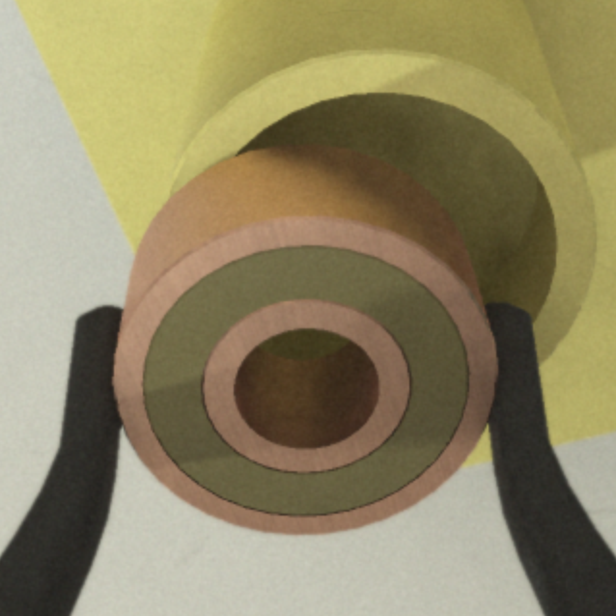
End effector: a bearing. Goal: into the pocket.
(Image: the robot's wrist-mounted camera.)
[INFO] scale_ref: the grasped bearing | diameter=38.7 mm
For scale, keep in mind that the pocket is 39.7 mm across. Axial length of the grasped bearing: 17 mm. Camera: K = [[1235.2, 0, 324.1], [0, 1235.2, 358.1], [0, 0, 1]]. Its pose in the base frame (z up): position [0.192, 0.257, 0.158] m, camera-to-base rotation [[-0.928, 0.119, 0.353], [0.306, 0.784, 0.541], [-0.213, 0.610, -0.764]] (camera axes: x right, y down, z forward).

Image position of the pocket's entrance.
(376, 261)

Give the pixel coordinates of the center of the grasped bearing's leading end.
(302, 305)

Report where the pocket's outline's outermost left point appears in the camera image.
(198, 260)

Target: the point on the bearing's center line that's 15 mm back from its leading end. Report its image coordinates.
(306, 379)

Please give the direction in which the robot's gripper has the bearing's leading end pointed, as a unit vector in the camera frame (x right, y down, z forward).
[-0.04, -0.54, 0.84]

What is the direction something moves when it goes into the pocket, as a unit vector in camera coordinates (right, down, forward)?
[0.01, -0.57, 0.82]

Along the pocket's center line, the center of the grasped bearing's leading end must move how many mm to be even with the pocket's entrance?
1.4 mm

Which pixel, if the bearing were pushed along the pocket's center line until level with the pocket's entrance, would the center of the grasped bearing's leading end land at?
(302, 298)

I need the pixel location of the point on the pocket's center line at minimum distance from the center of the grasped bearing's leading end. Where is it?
(377, 267)

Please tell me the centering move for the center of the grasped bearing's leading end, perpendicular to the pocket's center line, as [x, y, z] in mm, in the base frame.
[-9.2, -2.2, -2.0]

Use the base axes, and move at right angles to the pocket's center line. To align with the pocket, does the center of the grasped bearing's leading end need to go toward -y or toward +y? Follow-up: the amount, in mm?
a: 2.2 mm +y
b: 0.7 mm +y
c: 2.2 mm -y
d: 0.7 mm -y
c

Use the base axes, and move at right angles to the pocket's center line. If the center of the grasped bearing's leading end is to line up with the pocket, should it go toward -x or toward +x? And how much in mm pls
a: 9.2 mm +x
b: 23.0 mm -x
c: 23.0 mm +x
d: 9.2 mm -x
d

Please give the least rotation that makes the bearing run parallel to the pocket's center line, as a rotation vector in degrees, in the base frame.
[-1, 4, 0]

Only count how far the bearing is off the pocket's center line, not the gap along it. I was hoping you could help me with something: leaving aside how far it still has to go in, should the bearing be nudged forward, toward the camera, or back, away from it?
forward

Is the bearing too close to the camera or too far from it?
Too far

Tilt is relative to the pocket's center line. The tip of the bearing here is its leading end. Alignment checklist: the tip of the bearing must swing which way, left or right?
right

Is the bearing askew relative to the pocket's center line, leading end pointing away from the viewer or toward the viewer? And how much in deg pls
away, 2°

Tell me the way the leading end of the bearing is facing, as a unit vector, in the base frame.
[0.27, 0.02, -0.96]
